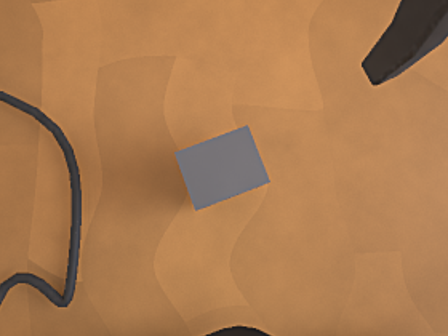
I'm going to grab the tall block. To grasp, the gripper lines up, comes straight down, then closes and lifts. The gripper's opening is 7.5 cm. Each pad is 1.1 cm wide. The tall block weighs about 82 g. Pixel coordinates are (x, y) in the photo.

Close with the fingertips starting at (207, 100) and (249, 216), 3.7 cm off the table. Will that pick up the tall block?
Yes.
